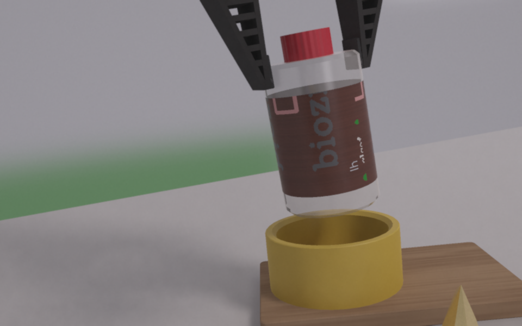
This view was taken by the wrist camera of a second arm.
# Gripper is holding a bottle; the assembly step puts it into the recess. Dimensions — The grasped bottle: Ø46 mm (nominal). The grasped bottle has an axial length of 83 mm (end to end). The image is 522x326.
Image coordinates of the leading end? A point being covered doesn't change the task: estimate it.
[332, 203]
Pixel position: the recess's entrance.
[331, 226]
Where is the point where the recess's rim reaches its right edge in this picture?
[388, 222]
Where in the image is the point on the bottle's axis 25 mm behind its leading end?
[324, 153]
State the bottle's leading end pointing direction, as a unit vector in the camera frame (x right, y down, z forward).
[0.18, 0.96, 0.20]
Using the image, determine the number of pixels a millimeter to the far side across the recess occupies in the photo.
0.6
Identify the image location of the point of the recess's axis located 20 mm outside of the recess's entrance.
[328, 186]
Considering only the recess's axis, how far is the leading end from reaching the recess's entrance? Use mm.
12 mm
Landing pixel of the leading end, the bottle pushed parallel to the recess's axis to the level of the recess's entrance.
[334, 227]
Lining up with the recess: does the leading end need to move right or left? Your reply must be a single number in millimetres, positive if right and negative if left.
-1
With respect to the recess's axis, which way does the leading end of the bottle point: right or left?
Right
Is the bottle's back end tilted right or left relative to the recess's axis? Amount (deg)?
5° left
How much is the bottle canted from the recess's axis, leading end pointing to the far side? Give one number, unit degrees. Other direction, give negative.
3
